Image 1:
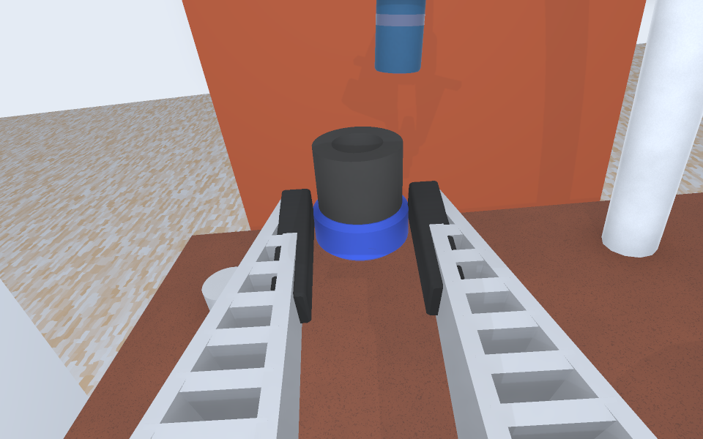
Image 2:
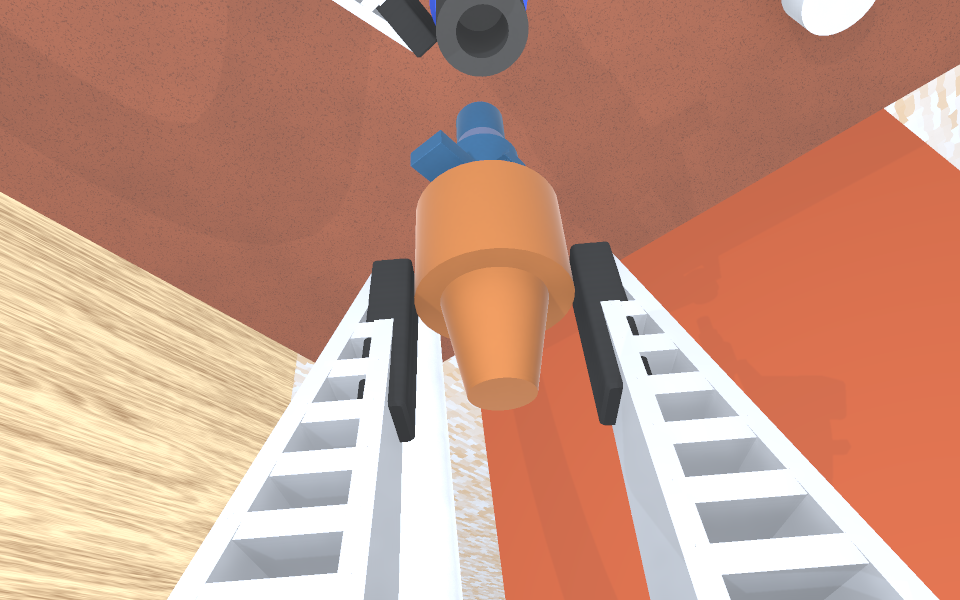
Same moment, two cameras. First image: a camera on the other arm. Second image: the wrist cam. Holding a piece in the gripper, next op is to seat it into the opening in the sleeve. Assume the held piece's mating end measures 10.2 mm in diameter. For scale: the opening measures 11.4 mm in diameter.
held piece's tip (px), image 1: (397, 69)
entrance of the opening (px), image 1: (357, 142)
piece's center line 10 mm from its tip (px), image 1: (399, 19)
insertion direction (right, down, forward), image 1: [0.06, 0.84, 0.54]
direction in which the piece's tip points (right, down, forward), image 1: [0.00, 0.88, 0.48]
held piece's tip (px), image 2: (479, 120)
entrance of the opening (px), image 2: (482, 32)
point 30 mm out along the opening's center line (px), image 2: (491, 103)
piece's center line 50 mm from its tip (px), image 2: (494, 304)
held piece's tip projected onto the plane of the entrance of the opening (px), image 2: (476, 91)
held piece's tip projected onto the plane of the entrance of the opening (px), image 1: (397, 124)
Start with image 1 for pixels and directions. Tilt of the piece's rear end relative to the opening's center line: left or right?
right
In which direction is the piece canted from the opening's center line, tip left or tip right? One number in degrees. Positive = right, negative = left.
-3
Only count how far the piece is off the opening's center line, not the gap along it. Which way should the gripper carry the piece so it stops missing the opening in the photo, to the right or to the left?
It should carry it to the left.
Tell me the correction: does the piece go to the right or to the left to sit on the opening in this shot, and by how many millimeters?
To the left, 9.2 millimeters
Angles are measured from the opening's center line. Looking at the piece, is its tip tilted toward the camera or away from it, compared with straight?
toward
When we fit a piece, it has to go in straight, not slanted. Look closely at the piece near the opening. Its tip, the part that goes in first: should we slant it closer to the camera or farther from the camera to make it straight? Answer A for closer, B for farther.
B
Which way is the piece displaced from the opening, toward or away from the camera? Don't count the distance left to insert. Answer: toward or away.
away
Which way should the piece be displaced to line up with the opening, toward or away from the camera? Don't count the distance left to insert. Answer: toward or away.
toward
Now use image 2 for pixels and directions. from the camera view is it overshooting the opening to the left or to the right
to the left
